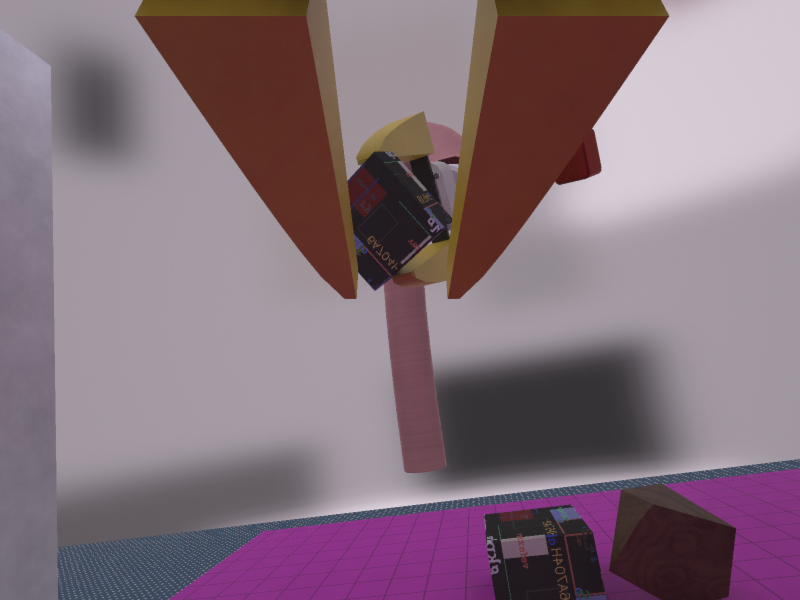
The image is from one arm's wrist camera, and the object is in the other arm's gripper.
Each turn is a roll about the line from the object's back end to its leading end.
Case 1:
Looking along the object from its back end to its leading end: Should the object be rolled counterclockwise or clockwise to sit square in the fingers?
counterclockwise
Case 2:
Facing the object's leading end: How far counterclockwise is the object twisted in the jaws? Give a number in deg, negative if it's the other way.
+27
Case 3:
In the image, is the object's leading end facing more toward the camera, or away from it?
toward
